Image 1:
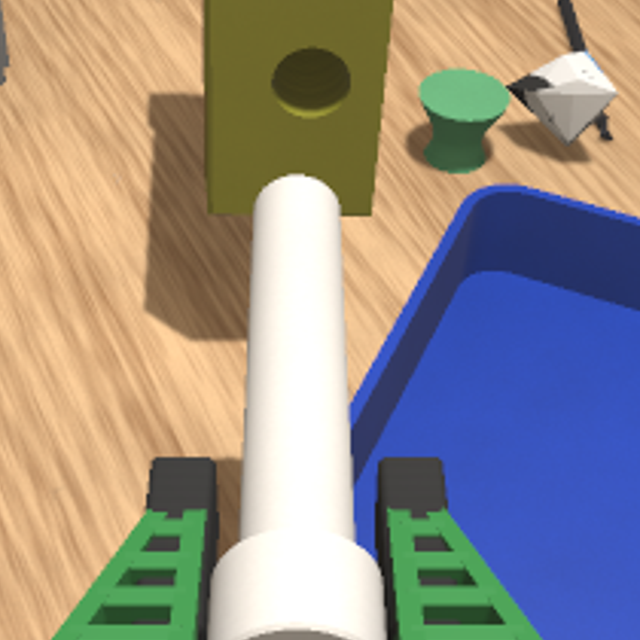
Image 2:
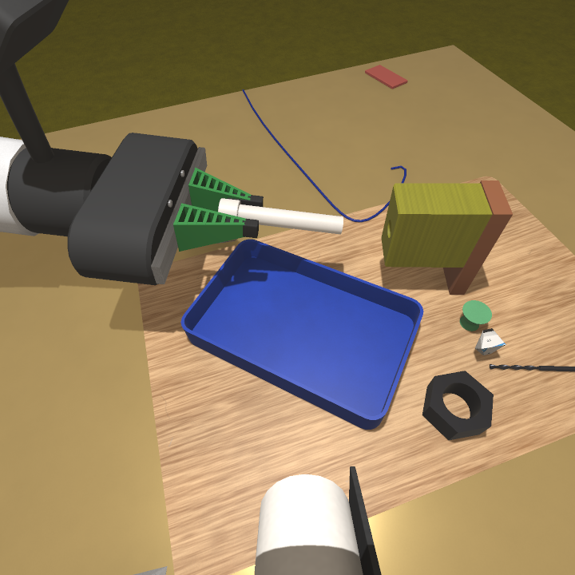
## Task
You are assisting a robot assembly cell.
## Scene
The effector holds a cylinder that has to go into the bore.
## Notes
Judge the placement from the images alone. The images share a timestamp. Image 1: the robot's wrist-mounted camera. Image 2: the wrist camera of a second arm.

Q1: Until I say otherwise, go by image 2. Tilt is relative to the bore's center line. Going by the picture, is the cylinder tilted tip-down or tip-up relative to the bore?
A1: tip-down
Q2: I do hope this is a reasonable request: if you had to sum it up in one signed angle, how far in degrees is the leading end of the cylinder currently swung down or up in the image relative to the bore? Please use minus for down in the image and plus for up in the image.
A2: -6°
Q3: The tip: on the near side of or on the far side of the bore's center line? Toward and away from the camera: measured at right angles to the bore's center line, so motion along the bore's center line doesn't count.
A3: Far side
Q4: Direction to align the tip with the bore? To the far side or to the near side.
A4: Near side
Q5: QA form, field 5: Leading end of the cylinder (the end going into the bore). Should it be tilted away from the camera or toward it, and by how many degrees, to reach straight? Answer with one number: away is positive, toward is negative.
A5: -3°
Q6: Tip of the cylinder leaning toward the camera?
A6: No
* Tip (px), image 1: (296, 214)
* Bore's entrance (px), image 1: (311, 83)
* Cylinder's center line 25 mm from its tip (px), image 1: (296, 307)
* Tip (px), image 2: (341, 225)
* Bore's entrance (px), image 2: (389, 228)
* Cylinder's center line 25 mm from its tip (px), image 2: (309, 221)
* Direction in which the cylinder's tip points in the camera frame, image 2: [0.99, 0.12, 0.01]
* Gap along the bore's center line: 35 mm
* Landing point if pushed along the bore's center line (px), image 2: (388, 225)
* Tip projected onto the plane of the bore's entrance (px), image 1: (289, 85)
